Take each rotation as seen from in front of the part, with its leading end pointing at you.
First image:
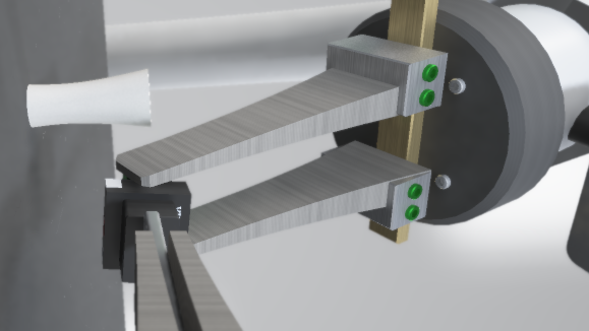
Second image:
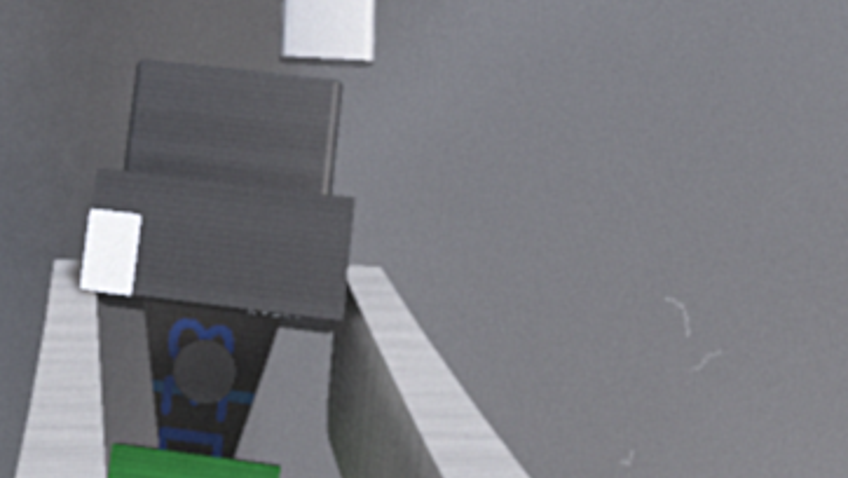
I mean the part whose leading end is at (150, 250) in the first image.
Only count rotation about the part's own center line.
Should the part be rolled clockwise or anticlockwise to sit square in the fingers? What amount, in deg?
7° anticlockwise
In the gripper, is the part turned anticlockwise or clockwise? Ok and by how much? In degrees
7° clockwise
